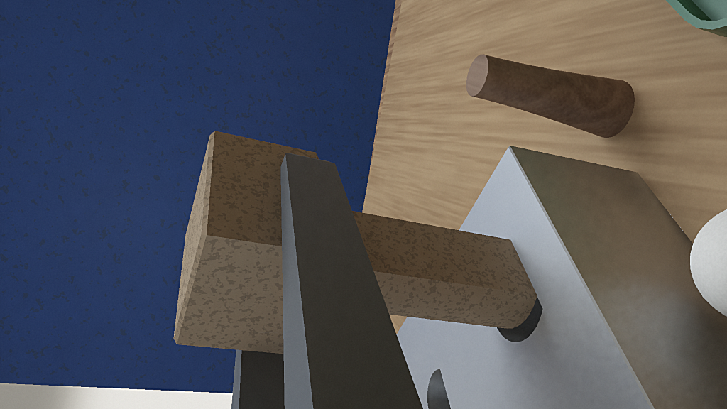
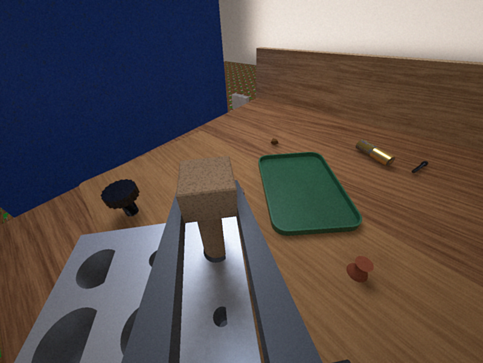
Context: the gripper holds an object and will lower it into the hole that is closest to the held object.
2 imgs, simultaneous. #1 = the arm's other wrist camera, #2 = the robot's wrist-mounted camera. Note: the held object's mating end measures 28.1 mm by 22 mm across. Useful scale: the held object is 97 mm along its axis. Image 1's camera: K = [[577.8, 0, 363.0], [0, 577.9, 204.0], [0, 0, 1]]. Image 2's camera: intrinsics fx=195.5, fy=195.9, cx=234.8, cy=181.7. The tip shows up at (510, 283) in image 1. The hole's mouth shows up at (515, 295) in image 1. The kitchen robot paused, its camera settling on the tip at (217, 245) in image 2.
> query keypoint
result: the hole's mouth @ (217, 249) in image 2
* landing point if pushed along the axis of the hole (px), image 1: (511, 283)
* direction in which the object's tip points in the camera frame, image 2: [0.02, 0.74, 0.67]
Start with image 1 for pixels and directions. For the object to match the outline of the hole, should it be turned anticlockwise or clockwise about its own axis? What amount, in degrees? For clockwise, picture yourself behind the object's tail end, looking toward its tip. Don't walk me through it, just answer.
clockwise, 0.8°
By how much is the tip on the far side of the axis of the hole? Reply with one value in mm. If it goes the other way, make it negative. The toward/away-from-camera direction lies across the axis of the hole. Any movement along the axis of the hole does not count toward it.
2.9
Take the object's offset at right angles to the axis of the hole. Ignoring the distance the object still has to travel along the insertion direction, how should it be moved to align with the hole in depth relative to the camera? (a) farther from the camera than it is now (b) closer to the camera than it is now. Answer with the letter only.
b
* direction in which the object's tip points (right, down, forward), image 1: [0.93, 0.17, 0.34]
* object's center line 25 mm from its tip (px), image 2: (214, 231)
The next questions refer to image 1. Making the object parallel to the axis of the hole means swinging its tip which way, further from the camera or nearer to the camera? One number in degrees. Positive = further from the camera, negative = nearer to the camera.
-1.5
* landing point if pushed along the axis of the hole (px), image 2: (217, 245)
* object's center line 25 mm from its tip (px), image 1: (440, 272)
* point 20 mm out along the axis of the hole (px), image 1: (458, 288)
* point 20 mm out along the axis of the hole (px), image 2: (214, 238)
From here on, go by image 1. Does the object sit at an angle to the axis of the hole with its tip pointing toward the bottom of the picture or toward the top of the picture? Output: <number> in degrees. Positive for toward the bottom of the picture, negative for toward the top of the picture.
1.4
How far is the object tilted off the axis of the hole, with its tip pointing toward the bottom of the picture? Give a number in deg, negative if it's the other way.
1.4
